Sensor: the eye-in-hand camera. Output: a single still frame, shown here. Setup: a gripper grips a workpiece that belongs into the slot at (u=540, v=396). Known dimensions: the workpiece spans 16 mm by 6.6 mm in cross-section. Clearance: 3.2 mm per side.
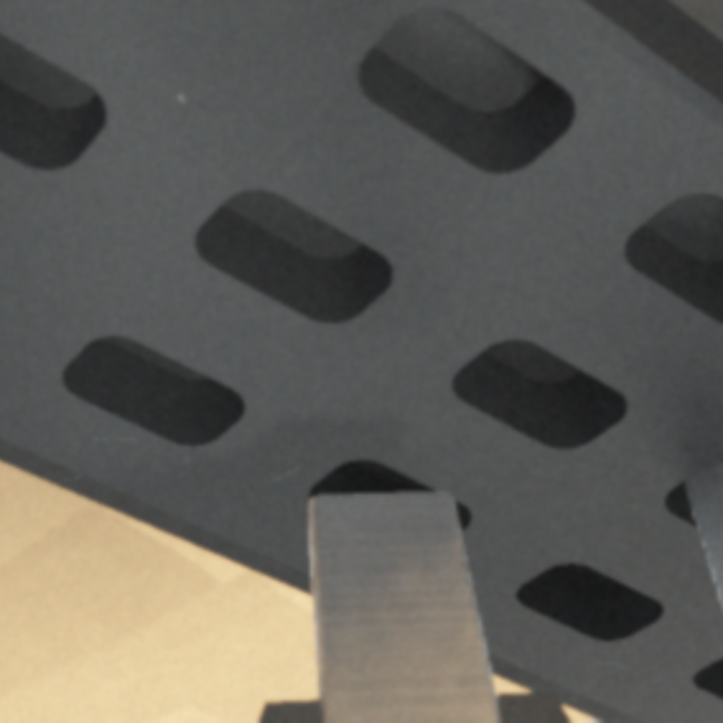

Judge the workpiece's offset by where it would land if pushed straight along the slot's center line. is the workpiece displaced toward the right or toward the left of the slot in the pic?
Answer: toward the left

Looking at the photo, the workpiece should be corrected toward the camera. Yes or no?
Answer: No

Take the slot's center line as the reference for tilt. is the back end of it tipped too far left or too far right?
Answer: right

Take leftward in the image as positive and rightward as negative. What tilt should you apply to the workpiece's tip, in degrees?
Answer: -4°

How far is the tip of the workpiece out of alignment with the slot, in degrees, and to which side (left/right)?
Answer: 4 degrees, left

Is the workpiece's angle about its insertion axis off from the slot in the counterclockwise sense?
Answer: Yes.

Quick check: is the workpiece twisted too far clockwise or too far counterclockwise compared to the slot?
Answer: counterclockwise

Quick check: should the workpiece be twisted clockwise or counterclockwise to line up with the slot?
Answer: clockwise

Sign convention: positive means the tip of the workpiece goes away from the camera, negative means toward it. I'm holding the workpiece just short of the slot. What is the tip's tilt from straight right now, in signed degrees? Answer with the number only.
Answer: 12
